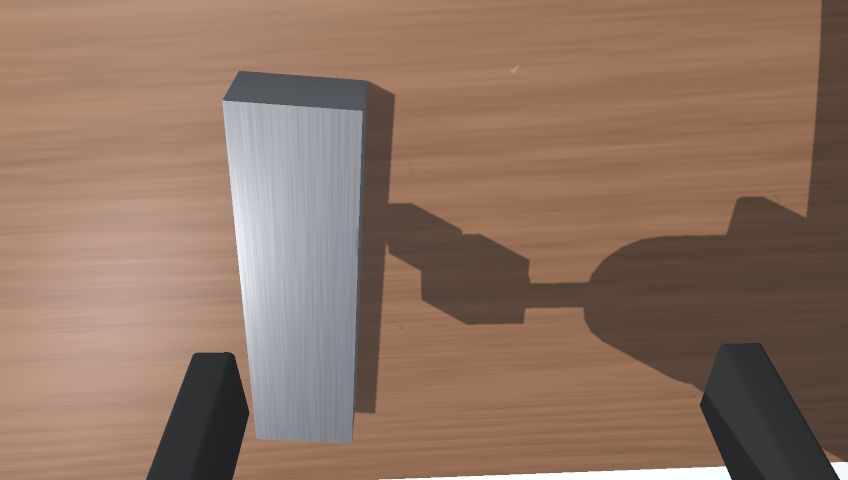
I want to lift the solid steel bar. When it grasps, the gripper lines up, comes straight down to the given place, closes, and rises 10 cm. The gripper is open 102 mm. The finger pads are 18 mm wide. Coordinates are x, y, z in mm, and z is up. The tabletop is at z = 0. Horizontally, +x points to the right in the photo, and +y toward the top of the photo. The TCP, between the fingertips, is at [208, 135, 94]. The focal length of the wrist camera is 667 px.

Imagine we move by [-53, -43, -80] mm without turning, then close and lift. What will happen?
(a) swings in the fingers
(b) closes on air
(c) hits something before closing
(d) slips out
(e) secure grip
e

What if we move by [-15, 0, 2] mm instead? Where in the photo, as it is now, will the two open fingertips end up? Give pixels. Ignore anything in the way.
[170, 390] and [641, 382]

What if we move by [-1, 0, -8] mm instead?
[245, 358] and [691, 350]

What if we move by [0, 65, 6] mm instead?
[167, 124] and [827, 111]

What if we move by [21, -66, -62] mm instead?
[370, 378] and [659, 373]

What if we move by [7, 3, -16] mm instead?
[282, 321] and [715, 314]

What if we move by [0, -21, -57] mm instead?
[293, 289] and [625, 283]
